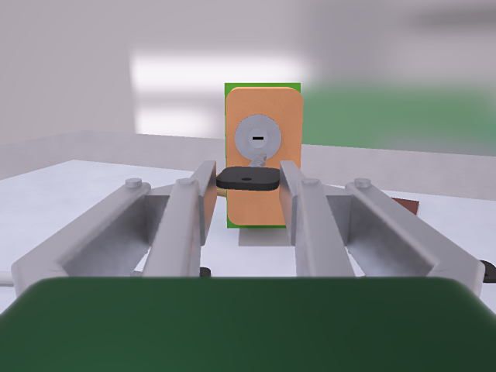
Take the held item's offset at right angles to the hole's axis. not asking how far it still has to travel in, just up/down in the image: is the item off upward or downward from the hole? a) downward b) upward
b
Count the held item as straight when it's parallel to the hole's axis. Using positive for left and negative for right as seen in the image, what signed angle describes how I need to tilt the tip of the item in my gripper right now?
10.1°
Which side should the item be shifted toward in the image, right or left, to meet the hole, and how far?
Left, 2 mm
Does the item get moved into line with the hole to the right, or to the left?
left
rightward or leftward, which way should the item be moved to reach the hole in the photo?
leftward
